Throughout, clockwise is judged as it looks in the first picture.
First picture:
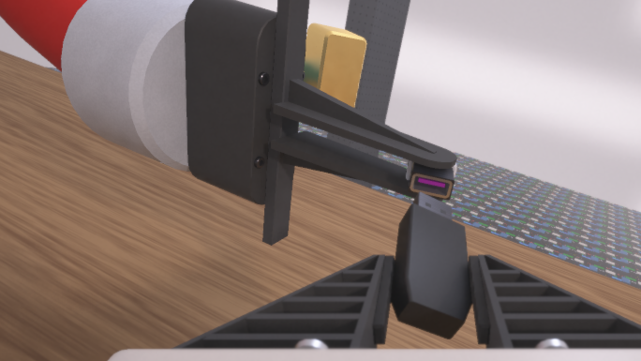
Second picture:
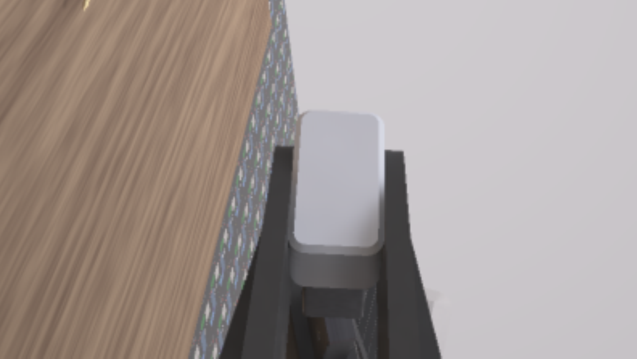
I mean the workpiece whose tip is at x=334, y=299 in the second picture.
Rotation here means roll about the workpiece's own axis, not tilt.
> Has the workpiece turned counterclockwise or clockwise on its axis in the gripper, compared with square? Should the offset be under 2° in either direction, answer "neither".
clockwise
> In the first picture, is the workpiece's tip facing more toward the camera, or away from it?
away
